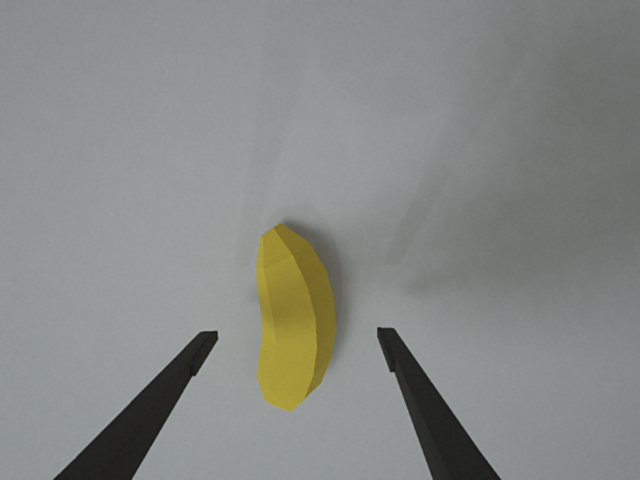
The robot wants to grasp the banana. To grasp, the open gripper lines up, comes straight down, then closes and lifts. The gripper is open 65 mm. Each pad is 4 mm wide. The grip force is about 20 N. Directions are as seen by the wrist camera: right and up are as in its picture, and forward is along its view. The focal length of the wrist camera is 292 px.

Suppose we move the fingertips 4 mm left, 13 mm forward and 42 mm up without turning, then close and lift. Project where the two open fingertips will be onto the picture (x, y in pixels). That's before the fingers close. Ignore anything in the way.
(219, 233) and (362, 230)

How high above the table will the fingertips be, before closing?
6 mm

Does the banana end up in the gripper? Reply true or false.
false

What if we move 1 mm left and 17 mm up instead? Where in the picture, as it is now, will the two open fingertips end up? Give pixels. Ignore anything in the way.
(216, 293) and (374, 289)

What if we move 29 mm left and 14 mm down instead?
(147, 368) and (306, 365)
